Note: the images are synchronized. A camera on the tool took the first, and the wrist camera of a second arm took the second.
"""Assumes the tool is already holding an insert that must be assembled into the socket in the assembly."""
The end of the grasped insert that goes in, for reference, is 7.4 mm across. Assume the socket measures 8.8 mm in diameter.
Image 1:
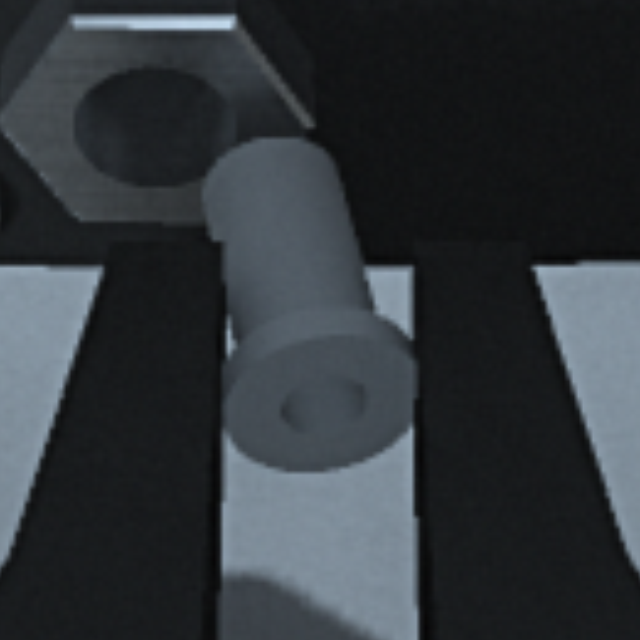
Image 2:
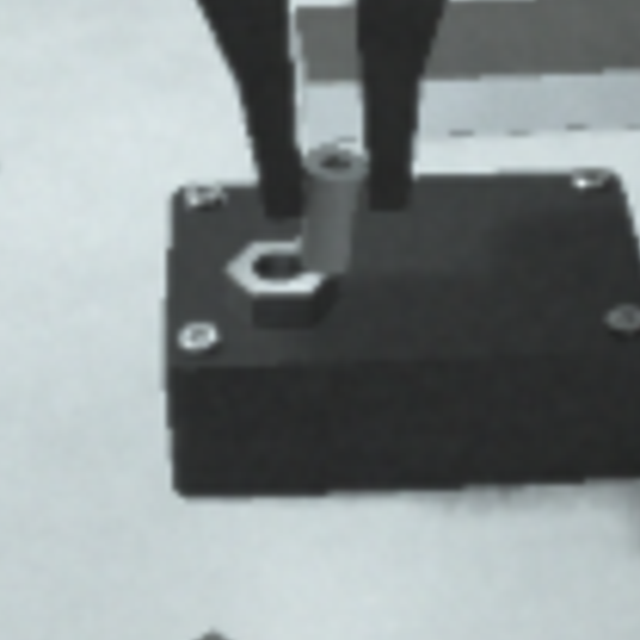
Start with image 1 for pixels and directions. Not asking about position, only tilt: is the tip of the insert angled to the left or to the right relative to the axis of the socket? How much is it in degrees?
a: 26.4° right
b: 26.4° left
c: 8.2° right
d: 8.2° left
d

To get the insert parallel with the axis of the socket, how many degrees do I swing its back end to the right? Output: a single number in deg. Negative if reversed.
-8.2

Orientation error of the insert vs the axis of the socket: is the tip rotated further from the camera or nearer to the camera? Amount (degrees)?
further, 0.8°

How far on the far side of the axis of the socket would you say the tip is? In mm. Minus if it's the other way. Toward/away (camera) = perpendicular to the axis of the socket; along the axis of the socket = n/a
2.5

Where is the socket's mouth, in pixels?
(154, 128)

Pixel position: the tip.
(270, 188)

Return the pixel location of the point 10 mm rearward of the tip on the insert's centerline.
(302, 316)

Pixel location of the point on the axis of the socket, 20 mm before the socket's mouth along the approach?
(146, 401)

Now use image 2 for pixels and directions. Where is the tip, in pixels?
(323, 262)

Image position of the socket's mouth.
(281, 266)

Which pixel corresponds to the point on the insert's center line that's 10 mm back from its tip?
(330, 202)

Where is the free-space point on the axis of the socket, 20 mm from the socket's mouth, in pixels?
(275, 146)

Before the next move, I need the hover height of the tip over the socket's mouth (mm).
1.9 mm

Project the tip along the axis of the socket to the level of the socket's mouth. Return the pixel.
(323, 273)

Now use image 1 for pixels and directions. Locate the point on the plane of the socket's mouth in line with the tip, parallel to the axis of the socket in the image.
(270, 164)
